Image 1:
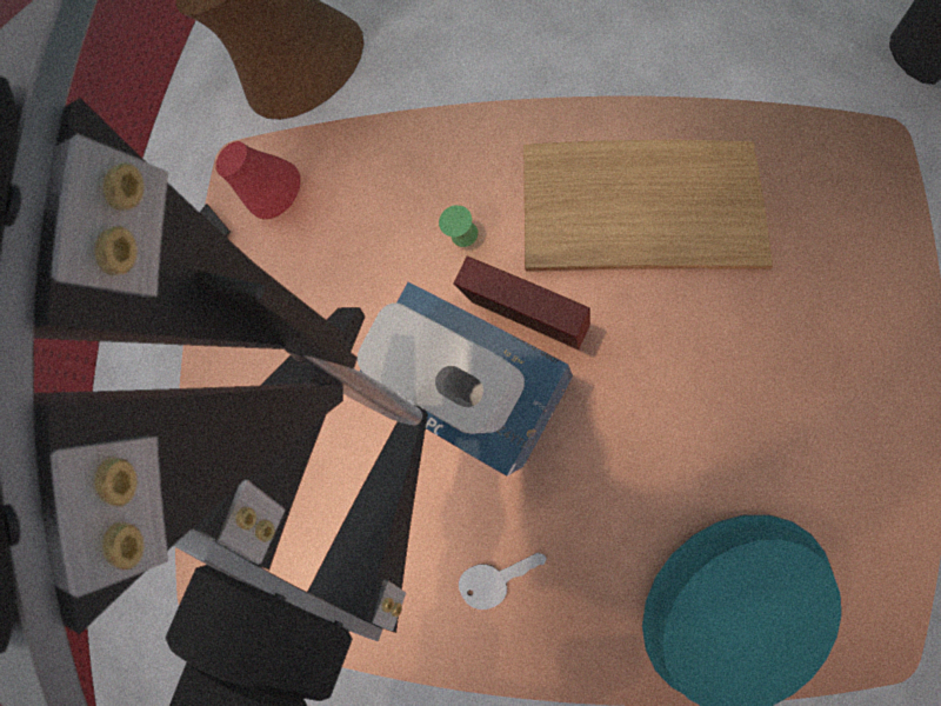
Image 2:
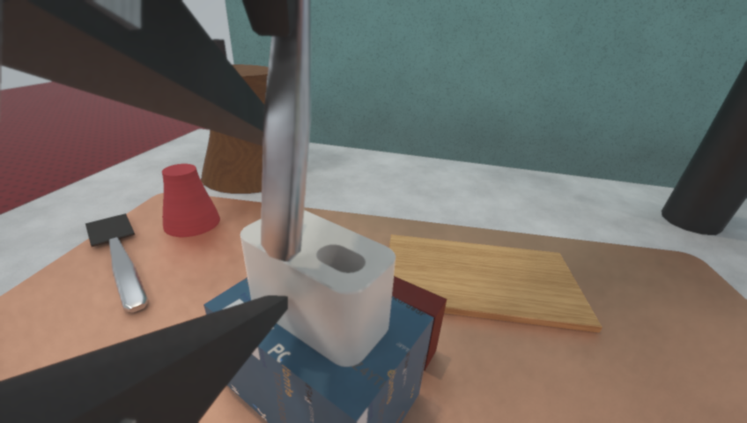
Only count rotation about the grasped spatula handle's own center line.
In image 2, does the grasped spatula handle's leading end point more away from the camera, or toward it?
away
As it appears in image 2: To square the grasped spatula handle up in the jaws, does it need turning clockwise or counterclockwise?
counterclockwise
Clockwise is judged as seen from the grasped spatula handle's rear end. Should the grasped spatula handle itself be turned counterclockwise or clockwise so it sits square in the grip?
counterclockwise
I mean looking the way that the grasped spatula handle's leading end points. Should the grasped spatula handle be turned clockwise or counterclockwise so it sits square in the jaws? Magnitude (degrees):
counterclockwise, 14 degrees
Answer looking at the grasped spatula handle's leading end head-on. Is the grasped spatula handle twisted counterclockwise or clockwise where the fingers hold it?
counterclockwise
